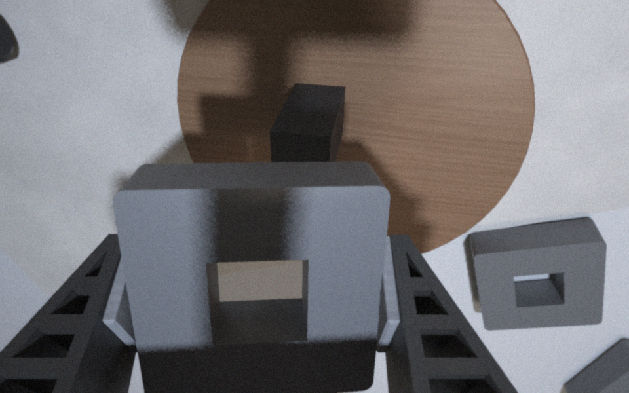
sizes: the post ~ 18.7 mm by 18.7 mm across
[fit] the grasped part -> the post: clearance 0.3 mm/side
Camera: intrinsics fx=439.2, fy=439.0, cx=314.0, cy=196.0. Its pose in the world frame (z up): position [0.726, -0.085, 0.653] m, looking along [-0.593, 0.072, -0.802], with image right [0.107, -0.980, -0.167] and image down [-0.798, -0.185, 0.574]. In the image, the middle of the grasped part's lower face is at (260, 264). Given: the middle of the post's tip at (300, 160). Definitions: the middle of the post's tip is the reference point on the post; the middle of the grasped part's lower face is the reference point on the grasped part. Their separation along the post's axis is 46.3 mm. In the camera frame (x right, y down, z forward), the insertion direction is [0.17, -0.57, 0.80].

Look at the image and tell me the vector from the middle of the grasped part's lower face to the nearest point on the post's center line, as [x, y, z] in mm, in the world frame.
[0.2, -0.1, 0.0]

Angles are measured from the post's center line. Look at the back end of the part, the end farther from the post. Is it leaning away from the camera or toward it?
Toward it

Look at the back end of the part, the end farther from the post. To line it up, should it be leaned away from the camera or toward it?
Away

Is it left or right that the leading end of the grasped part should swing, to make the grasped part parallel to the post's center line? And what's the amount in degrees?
Right, 10°

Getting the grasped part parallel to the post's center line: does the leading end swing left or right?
Right

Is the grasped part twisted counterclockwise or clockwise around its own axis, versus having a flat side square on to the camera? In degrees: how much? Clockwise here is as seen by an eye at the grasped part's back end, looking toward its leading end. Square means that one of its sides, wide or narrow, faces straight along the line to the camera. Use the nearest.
Counterclockwise, 3°

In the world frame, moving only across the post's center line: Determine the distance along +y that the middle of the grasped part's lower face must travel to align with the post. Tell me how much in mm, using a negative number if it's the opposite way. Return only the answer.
-0.1

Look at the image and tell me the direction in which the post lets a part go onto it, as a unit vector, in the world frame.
[0.00, 0.00, -1.00]

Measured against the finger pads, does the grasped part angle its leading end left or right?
Left

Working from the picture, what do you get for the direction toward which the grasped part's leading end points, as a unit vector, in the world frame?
[-0.26, 0.23, -0.94]

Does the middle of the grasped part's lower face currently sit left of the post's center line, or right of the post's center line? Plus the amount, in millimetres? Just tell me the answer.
Left, 0.1 mm

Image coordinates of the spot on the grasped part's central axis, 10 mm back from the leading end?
(259, 289)

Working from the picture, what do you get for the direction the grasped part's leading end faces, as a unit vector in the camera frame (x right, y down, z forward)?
[-0.10, -0.38, 0.92]

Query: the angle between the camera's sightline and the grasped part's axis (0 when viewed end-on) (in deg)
31°

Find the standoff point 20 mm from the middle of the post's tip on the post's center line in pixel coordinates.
(286, 197)

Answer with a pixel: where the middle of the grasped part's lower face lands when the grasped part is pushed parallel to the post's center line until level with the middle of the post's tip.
(299, 161)
